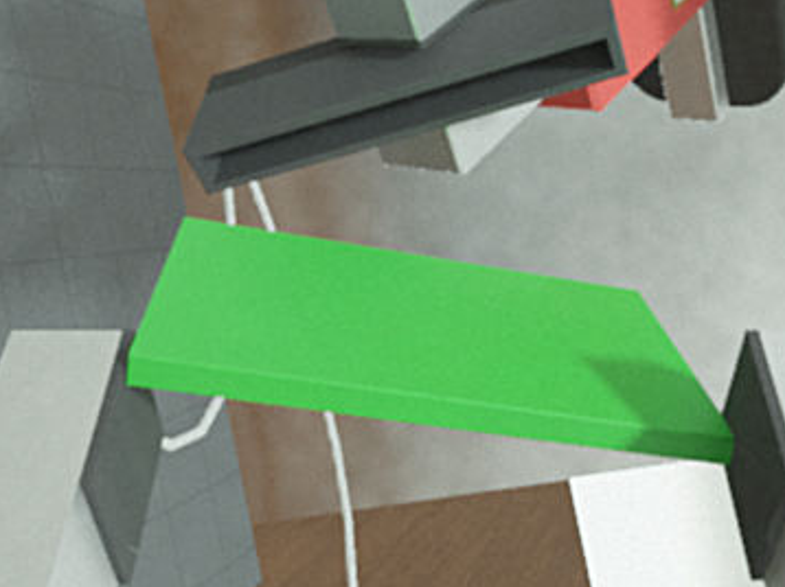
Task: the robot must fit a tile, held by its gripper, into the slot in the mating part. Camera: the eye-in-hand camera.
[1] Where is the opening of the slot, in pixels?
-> (399, 115)
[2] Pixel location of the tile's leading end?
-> (416, 266)
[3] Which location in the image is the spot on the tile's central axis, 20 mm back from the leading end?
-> (428, 328)
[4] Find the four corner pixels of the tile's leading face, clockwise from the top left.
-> (185, 216), (637, 289), (631, 311), (181, 240)
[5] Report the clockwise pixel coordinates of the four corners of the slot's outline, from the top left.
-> (196, 158), (606, 37), (615, 69), (212, 185)
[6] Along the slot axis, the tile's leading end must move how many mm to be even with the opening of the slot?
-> 24 mm
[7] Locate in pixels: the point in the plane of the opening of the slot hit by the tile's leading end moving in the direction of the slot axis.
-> (423, 167)
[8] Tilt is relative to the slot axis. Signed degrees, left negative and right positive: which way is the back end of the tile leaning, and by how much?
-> +5.0°
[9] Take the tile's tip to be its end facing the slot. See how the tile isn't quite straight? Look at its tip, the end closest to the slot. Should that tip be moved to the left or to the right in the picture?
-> Right
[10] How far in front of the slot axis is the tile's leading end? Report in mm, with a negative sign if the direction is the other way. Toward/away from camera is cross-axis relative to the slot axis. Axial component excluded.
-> -9
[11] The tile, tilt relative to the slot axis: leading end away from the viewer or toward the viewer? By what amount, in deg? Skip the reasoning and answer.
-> Away, 18.4°
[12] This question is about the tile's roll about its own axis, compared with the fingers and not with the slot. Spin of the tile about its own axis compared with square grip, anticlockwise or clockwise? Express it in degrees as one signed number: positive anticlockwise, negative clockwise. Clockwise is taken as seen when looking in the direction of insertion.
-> -11.6
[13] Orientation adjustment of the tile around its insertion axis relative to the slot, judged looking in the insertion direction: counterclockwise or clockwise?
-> counterclockwise
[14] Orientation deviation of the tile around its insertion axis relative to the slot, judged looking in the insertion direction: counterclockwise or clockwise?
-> clockwise
